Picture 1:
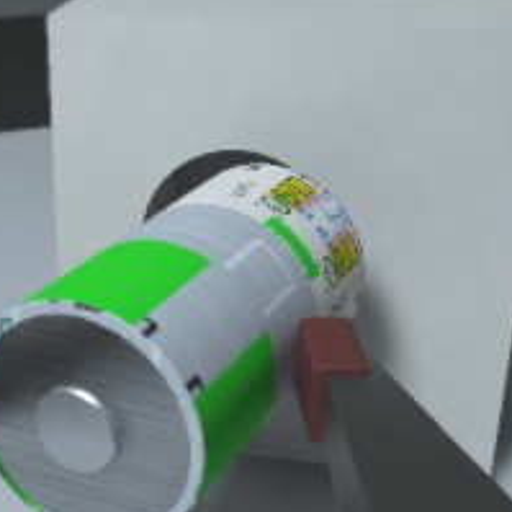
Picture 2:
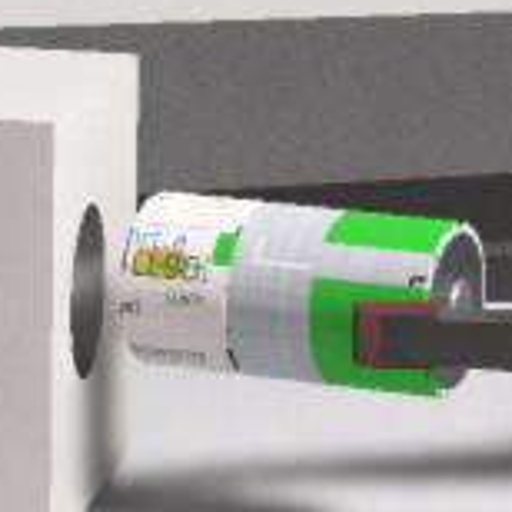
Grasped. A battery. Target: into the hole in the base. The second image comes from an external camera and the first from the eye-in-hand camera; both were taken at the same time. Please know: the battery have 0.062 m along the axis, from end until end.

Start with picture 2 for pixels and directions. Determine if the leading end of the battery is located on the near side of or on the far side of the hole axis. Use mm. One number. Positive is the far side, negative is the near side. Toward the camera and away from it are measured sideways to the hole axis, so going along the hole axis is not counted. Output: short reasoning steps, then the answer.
Picture 2: tip at [156, 278], hole at [88, 291]
Picture 1: tip at [268, 262], hole at [235, 243]
Let g be the gap along the axis, d the offset away from picture 2's camera, and s the offset downward in picture 2
s ≈ -3.2 mm
In picture 2 it looks 12.6 mm out along the axis: 0.98 g + 0.19 d = 12.6
In picture 1 it looks 6.2 mm across the axis (right is positive): 0.99 d + 0.1 s = 6.2
Solving: g = 11.6 mm, d = 6.6 mm
Answer: 6.6
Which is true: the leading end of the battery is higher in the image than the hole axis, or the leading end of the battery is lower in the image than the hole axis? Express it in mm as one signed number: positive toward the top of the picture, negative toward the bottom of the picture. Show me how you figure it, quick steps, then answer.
Tip at [156, 278], hole at [88, 291]
Gap along the axis ≈ 11.6 mm
Pushed straight in, it lands at [95, 274]
Its miss has a component of 16.7 px toward the top of the picture
Scale that way ≈ 5.28 px/mm
Offset = 16.7 / 5.28 = 3.2 mm
Answer: 3.2
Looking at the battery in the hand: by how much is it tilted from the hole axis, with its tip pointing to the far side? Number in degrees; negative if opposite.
15
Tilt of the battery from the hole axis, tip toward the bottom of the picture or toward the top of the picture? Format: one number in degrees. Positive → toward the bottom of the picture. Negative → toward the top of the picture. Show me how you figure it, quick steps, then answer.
Tip at [156, 278]
30 mm back along its center line: [301, 294]
If it were straight, that would be at [313, 286]
The difference has a component of 8.0 px toward the bottom of the picture
At about 5.28 px/mm, that's 8.0 / 5.28 = 1.5 mm
Its rear end leans asin(1.5 / 30) = 3° that way, so its tip points toward the top of the picture
Answer: -3
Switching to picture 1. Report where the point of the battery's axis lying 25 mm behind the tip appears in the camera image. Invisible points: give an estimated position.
[204, 318]
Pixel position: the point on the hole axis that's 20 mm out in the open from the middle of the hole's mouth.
[217, 288]
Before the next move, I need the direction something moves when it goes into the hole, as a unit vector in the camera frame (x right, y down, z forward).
[0.23, -0.44, 0.87]
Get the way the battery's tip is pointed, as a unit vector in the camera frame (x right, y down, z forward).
[0.48, -0.39, 0.79]
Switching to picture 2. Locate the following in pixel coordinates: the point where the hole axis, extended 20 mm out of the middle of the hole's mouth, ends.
[193, 296]
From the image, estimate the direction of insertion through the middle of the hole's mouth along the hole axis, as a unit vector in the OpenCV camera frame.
[-1.00, -0.05, 0.01]
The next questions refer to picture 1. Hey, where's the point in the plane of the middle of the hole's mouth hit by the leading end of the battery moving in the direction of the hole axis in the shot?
[275, 237]
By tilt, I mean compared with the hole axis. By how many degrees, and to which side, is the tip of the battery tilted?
15° to the right
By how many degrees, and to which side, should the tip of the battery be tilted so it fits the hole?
15° to the left
